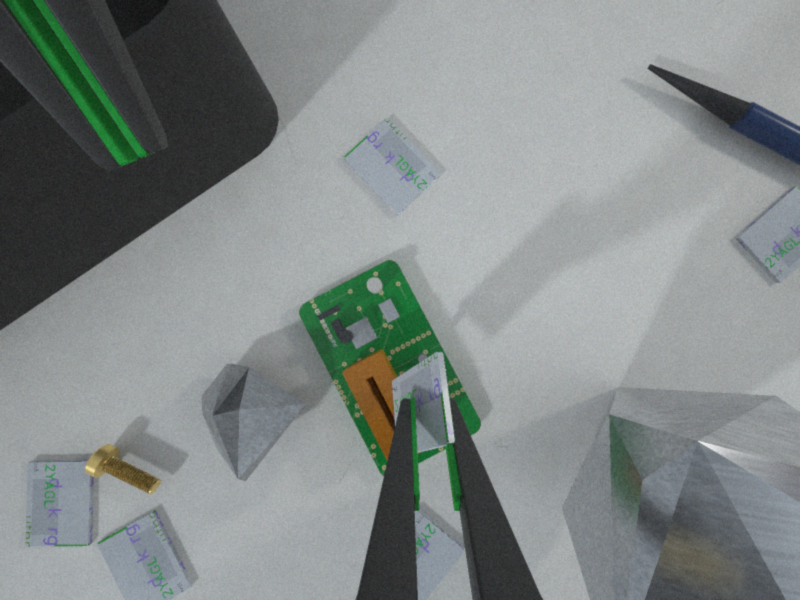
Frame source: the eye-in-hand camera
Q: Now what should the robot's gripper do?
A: Swing the held memory card's back end 24° to the left and 22° toward the bottom of the picture, pivoting on its leading end. Roll it 28° anticlockwise, as seen from its back end. Shift the held memory card 4.0 mm to the left and 1.0 mm toward the top of the picture. Then guide it straight in.

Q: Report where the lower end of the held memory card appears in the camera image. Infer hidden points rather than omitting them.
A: [397, 417]

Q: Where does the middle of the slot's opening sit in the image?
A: [385, 409]

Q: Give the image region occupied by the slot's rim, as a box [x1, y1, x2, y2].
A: [366, 376, 405, 442]

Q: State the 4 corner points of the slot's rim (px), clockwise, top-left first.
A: [366, 379], [372, 376], [405, 439], [398, 442]

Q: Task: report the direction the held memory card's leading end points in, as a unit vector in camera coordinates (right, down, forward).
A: [-0.40, 0.42, 0.81]

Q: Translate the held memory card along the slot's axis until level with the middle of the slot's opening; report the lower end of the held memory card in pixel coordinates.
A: [397, 412]

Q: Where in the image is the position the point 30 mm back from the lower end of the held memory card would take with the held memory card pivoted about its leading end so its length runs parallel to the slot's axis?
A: [396, 446]
